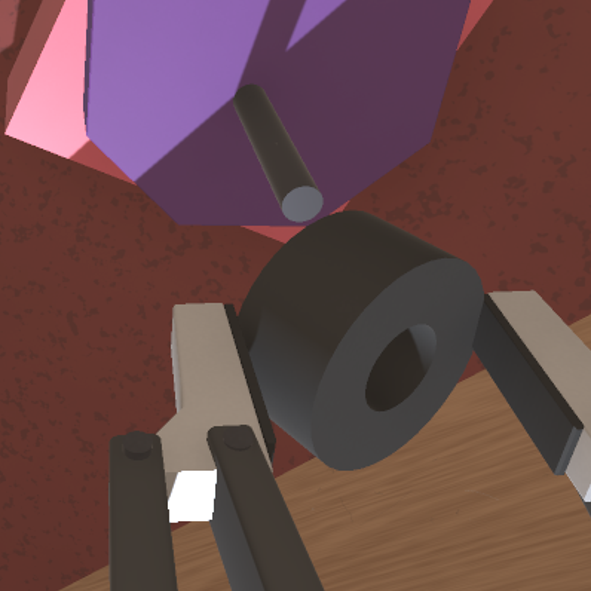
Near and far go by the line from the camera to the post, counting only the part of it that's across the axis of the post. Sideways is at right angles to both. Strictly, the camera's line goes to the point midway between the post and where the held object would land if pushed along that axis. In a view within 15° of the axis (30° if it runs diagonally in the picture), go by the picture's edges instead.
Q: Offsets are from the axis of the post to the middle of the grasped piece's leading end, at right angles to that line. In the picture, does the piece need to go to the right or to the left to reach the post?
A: It needs to go to the right.
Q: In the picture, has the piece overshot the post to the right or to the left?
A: It has overshot to the left.
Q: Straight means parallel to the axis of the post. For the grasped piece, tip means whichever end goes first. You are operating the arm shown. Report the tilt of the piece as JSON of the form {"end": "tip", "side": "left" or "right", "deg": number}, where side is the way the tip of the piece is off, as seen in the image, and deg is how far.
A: {"end": "tip", "side": "left", "deg": 27}
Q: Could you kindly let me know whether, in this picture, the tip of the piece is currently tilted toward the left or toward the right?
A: The tip is tilted toward the left.
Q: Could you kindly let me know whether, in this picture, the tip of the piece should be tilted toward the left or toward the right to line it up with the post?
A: The tip should be tilted toward the right.
